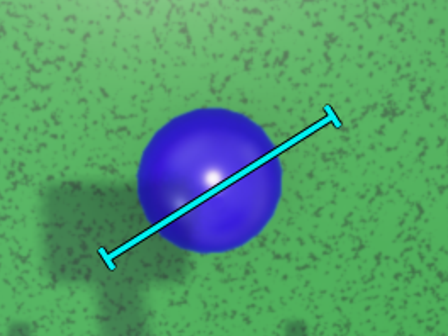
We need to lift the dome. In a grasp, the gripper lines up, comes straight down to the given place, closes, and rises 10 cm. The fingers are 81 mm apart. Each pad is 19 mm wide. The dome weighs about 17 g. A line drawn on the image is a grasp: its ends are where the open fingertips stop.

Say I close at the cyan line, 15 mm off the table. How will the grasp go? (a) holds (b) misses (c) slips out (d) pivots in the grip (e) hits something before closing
c
